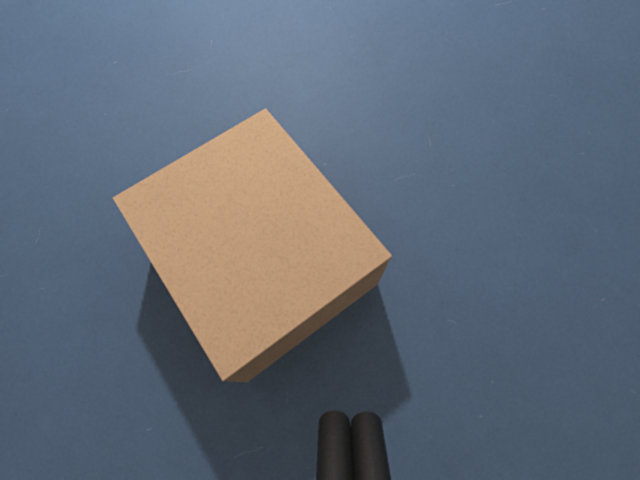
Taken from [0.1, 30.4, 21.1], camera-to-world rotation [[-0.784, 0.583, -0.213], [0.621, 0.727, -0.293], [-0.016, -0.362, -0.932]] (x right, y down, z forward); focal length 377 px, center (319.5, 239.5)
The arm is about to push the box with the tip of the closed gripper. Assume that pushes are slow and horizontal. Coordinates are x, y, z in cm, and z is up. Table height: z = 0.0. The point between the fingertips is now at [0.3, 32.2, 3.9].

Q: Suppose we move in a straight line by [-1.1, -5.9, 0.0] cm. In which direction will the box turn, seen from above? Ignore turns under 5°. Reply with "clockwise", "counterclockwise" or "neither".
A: neither
